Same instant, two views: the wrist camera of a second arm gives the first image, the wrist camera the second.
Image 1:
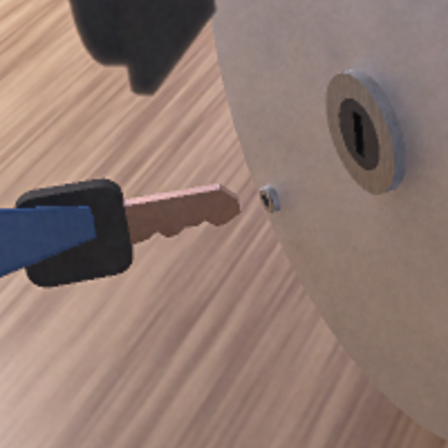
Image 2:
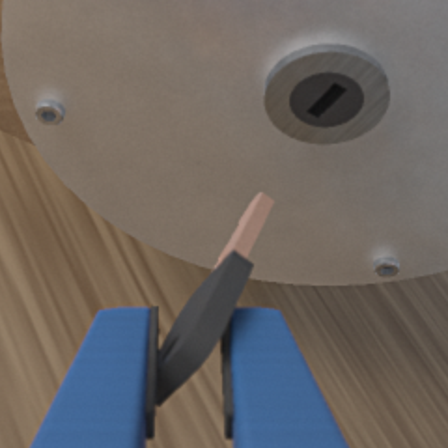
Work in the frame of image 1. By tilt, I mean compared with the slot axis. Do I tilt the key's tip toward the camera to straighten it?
No.
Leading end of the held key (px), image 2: [261, 200]
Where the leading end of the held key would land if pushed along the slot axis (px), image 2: [260, 116]
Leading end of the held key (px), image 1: [239, 203]
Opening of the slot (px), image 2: [326, 100]

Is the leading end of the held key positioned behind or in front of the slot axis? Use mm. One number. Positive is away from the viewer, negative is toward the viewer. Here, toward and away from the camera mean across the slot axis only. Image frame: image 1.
13.0

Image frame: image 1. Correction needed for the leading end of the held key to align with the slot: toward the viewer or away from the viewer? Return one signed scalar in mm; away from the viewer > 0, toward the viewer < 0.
-13.0

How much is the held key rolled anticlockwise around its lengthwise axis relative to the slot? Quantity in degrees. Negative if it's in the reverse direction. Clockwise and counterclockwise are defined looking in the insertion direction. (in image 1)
4.9
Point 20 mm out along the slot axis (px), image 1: [264, 168]
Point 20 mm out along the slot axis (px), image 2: [336, 176]

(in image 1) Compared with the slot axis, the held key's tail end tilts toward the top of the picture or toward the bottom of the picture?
Up

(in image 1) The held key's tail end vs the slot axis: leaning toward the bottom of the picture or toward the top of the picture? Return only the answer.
Up
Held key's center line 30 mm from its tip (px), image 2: [195, 328]

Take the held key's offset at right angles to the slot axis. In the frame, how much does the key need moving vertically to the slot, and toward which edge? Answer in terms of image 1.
4.6 mm, toward the top edge

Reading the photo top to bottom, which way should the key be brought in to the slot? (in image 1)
Toward the top
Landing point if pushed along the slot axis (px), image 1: [340, 166]

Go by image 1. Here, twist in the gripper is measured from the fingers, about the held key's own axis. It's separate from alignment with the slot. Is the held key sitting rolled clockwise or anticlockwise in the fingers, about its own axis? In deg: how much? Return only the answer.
Clockwise, 28.1°
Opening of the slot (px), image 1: [359, 134]
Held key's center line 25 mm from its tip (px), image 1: [100, 228]
